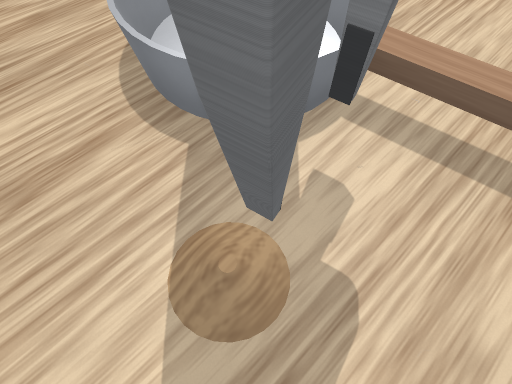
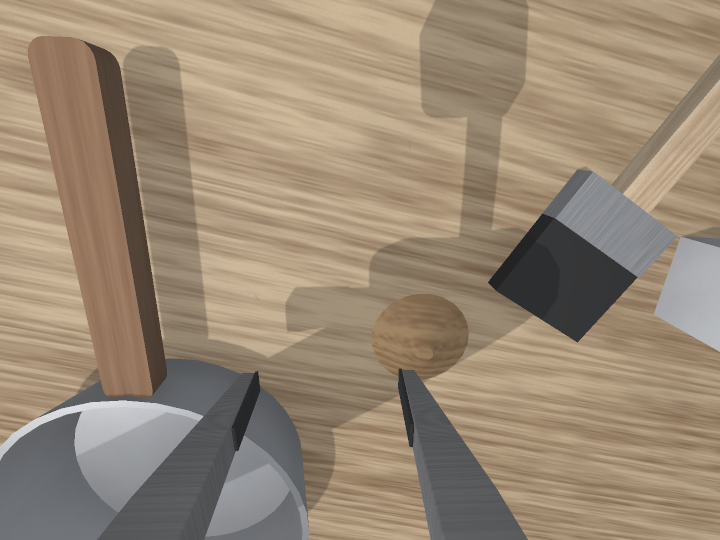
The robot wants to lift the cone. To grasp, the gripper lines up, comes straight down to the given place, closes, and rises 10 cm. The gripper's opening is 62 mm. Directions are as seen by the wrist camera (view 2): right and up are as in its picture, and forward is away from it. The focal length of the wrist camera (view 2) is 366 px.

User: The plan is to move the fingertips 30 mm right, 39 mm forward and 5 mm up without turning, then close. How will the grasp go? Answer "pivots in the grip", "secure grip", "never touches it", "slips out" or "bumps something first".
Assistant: bumps something first

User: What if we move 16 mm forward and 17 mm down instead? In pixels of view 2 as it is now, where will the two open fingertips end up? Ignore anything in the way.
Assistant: (268, 406) and (394, 403)

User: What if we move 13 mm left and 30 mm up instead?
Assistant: (229, 313) and (368, 311)

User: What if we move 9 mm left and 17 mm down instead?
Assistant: (239, 418) and (378, 415)

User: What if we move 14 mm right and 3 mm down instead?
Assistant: (291, 387) and (430, 384)

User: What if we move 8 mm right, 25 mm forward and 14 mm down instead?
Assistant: (287, 393) and (407, 391)

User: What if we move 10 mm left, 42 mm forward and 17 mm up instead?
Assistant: (261, 328) and (372, 326)

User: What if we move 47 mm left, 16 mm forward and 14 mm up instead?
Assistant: (172, 342) and (300, 340)

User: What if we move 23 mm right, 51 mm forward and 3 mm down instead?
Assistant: (322, 358) and (428, 356)
